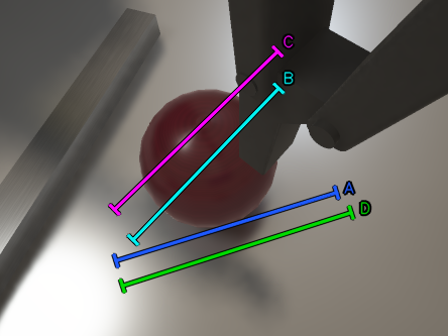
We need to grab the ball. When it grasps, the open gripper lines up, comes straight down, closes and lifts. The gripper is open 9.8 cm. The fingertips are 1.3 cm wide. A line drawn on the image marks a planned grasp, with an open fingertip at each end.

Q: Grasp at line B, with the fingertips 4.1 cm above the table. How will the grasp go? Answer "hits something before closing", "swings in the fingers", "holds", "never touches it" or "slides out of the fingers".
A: holds
